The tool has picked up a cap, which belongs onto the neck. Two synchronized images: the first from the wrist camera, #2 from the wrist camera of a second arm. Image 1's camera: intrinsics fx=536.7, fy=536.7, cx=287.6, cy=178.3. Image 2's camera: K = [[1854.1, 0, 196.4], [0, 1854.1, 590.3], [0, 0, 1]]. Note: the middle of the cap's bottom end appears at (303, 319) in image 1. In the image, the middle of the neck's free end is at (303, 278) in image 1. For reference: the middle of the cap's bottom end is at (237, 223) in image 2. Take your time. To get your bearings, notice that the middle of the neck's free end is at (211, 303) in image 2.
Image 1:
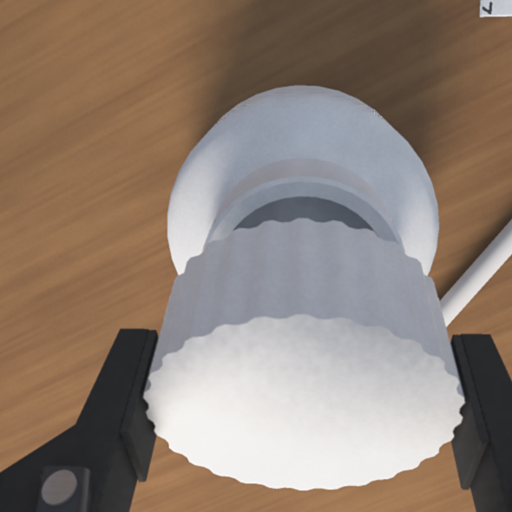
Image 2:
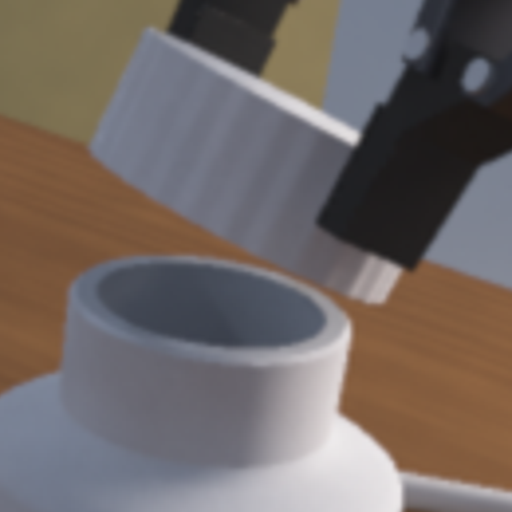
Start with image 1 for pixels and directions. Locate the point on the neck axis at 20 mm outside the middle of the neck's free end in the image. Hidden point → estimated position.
(304, 323)
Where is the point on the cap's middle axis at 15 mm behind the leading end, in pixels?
(302, 385)
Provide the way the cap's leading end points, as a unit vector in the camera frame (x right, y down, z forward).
[0.03, -0.59, 0.80]
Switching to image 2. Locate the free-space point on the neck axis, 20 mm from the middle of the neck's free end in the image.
(229, 188)
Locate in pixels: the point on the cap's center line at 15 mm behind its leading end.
(279, 141)
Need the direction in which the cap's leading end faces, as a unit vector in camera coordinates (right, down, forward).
[-0.45, 0.84, 0.29]
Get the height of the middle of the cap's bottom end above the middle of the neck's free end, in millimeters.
13.9 mm
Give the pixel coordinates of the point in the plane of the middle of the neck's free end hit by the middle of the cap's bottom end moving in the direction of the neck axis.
(225, 302)
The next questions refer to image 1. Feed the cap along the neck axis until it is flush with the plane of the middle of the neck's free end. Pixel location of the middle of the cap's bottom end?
(302, 288)
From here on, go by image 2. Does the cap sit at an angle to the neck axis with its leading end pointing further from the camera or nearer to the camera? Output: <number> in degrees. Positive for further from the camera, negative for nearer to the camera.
-11
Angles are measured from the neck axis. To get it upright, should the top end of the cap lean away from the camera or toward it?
toward
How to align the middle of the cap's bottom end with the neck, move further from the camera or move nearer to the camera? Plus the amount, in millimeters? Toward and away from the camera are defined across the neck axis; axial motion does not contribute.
nearer, 1.3 mm
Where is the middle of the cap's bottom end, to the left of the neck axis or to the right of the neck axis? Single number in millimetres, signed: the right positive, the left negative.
2.2
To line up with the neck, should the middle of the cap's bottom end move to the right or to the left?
left
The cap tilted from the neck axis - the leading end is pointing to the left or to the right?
left
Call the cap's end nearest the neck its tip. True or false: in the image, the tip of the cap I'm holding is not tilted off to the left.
False
